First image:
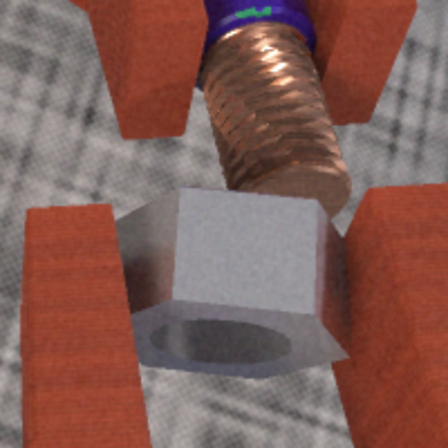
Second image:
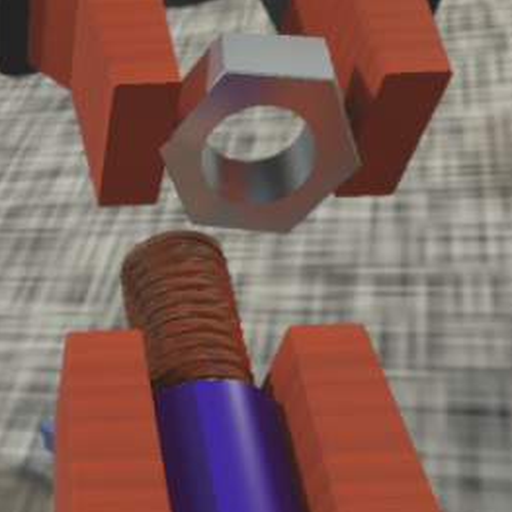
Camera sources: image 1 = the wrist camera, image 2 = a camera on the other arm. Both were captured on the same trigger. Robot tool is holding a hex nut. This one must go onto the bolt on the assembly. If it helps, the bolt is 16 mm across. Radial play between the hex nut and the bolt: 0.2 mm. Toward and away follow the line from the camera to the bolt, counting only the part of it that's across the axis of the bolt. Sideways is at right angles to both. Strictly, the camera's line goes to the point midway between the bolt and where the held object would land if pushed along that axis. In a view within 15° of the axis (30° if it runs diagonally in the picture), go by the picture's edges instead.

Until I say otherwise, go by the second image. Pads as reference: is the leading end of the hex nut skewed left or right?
Left
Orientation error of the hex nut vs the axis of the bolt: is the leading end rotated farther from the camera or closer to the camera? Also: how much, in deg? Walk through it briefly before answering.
Leading end at x=257, y=157
10 mm back along its center line: x=254, y=125
If it were straight, that would be at x=245, y=112
The difference has a component of 13.3 px farther from the camera
At about 4.82 px/mm, that's 13.3 / 4.82 = 2.8 mm
Its tail end leans asin(2.8 / 10) = 16° that way, so its leading end points closer to the camera
Final answer: 16° closer
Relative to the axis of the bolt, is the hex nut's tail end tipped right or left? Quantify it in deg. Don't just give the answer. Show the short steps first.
Leading end at x=257, y=157
10 mm back along its center line: x=254, y=125
If it were straight, that would be at x=245, y=112
The difference has a component of 7.1 px right
At about 6.9 px/mm, that's 7.1 / 6.9 = 1.0 mm
Its tail end leans asin(1.0 / 10) = 6° that way, so its leading end points left
Final answer: 6° right
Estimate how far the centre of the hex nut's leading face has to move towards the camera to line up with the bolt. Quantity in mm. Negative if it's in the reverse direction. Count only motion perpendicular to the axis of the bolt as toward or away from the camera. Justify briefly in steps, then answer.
The second image: leading end at x=257, y=157, bolt at x=171, y=263
The first image: leading end at x=226, y=236, bolt at x=292, y=205
Let g be the gap along the axis, d the offset away from the second image's camera, and s the offset to the right in the second image
s ≈ 15.4 mm
In the second image it looks 12.4 mm out along the axis: 0.77 g - 0.64 d + 0.04 s = 12.4
In the first image it looks 1.5 mm out along the axis: 0.82 g + 0.42 d - 0.38 s = 1.5
Solving: g = 11.4 mm, d = -4.7 mm
Final answer: -4.7
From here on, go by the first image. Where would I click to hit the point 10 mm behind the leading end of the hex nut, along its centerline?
x=221, y=314
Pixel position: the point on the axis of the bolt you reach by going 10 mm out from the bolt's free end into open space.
x=309, y=266
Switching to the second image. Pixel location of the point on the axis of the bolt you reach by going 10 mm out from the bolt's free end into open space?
x=162, y=214
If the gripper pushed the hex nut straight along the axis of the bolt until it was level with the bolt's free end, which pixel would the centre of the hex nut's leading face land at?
x=273, y=213
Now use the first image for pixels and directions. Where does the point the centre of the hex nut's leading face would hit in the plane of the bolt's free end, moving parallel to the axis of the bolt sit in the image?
x=209, y=164
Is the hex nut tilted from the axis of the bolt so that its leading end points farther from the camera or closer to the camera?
Closer
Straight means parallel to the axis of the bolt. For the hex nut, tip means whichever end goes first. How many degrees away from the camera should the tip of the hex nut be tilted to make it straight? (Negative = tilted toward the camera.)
9°
